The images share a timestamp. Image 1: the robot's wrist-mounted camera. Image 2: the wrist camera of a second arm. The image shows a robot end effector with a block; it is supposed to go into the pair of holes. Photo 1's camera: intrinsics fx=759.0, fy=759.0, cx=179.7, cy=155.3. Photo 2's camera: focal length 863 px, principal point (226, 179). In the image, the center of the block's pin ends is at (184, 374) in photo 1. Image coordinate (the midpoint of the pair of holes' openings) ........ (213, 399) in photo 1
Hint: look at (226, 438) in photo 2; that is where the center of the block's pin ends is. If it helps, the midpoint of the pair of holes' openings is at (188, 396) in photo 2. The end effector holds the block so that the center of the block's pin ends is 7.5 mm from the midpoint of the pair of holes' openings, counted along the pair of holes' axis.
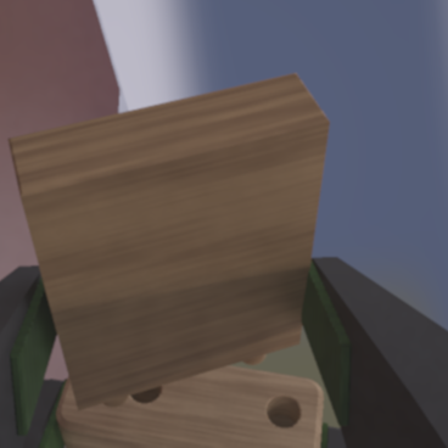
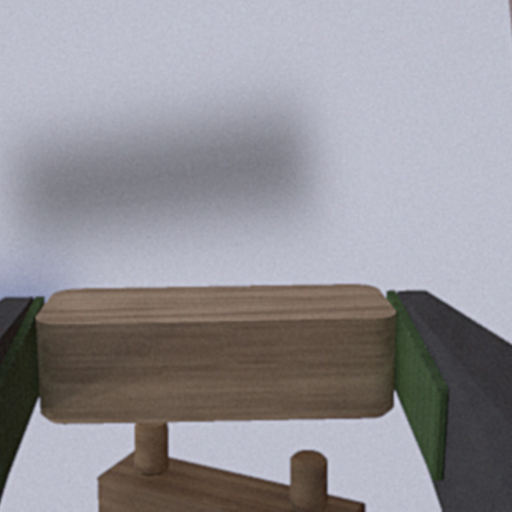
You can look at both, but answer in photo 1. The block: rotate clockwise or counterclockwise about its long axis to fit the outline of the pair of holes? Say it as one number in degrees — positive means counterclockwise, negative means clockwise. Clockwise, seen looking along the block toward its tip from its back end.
-29
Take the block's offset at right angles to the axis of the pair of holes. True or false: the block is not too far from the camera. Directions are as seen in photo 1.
False
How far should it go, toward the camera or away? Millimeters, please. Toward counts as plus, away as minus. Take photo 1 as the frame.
+2 mm
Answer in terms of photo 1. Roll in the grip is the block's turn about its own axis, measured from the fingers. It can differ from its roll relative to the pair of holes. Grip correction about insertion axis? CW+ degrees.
+16°
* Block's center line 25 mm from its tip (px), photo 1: (179, 302)
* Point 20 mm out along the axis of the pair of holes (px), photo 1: (212, 347)
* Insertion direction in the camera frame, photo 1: [0.04, 0.71, 0.70]
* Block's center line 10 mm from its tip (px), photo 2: (226, 495)
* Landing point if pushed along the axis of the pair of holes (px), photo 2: (225, 394)
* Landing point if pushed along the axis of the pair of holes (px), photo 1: (185, 392)
